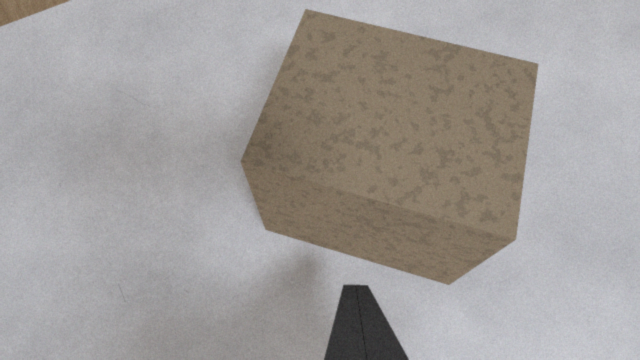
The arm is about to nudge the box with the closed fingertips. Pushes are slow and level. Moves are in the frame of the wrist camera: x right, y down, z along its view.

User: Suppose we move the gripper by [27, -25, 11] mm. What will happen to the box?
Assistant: It slides, and turns counterclockwise by about 15° (seen from above).

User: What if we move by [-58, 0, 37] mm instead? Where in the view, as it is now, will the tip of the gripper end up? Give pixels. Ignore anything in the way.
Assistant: [193, 270]

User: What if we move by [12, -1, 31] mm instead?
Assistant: [382, 271]

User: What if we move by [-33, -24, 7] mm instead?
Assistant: [244, 213]

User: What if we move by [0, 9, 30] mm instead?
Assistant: [348, 300]
